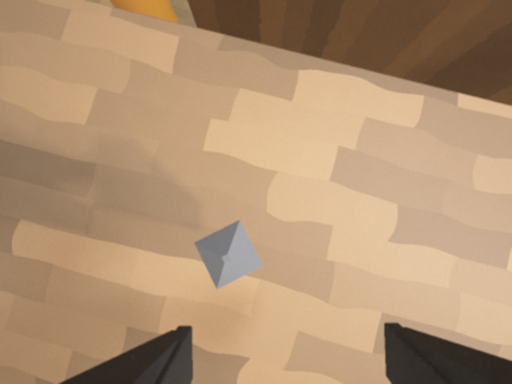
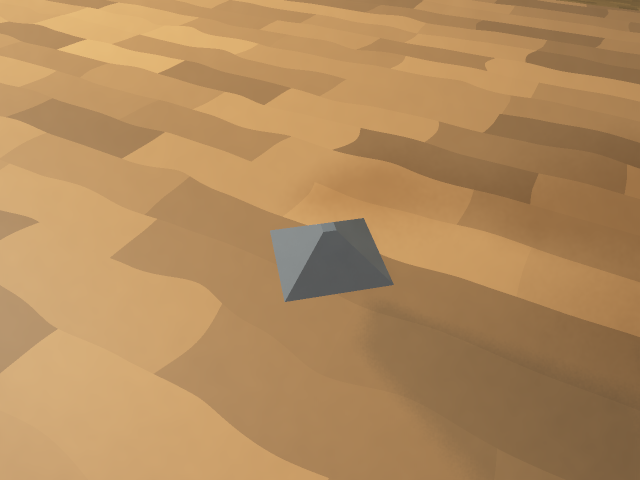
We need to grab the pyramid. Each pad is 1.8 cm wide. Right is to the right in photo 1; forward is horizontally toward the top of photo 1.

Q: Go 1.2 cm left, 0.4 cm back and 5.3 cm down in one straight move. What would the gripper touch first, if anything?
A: Nothing
